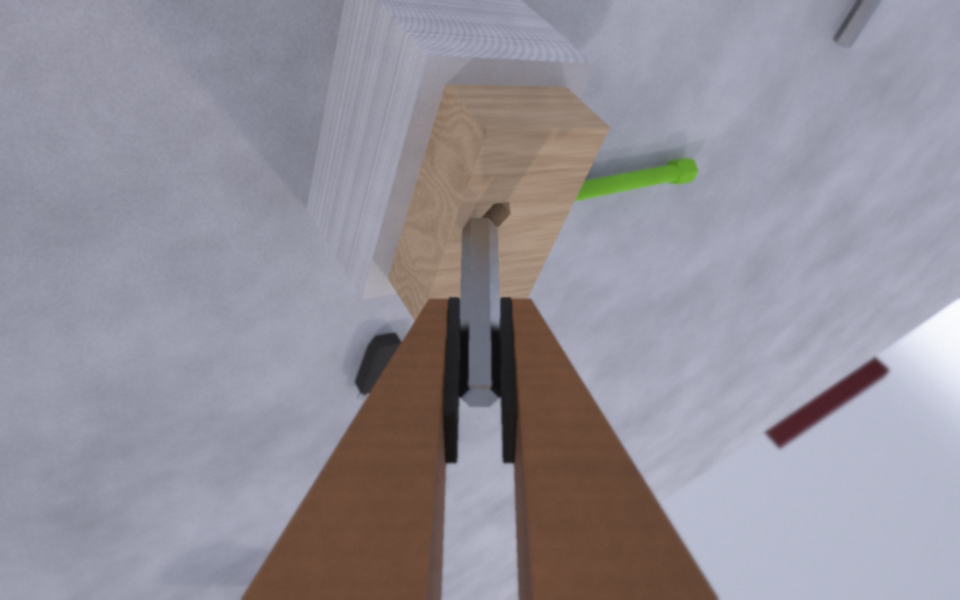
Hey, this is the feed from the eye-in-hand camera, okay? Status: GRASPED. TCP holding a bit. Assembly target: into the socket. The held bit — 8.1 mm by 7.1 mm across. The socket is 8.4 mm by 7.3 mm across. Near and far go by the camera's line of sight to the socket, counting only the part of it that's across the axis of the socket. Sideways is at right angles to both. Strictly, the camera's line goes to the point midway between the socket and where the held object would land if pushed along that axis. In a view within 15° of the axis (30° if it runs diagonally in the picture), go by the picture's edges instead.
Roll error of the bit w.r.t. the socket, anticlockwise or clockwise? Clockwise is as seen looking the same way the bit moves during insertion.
Anticlockwise
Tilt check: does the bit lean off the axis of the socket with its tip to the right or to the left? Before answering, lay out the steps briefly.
Tip at (480, 228)
30 mm back along its center line: (480, 332)
If it were straight, that would be at (554, 321)
The difference has a component of 63.3 px to the left
At about 4.98 px/mm, that's 63.3 / 4.98 = 12.7 mm
Its tail end leans asin(12.7 / 30) = 25° that way, so its tip points to the right
Answer: Right
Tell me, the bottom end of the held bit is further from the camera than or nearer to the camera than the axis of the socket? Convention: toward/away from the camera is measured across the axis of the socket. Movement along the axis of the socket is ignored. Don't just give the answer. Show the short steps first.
Tip at (480, 228), socket at (496, 215)
Gap along the axis ≈ 1.9 mm
Pushed straight in, it lands at (475, 223)
Its miss has a component of 7.4 px nearer to the camera
Scale that way ≈ 2.64 px/mm
Offset = 7.4 / 2.64 = 2.8 mm
Answer: Nearer
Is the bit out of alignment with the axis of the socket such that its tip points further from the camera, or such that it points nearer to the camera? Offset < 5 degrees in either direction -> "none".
Further
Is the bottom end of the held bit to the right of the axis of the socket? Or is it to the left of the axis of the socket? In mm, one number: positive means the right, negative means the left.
-4.8
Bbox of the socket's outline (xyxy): [482, 202, 510, 228]
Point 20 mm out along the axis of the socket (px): (544, 273)
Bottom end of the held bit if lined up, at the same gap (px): (500, 220)
